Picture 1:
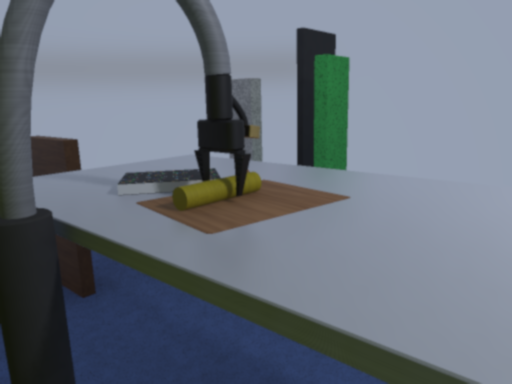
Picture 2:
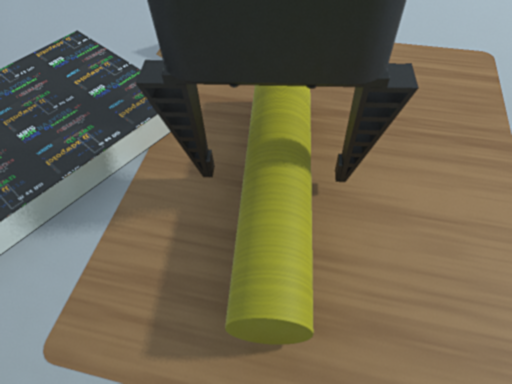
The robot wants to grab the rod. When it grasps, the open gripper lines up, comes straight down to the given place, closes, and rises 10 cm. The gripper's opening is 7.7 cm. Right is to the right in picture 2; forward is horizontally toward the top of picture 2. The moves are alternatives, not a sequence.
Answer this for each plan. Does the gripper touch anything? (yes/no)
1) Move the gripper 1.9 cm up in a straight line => no
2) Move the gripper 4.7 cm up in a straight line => no
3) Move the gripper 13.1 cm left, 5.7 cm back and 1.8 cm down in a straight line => yes
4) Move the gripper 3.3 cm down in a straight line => yes
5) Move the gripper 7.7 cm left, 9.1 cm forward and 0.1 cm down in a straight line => yes
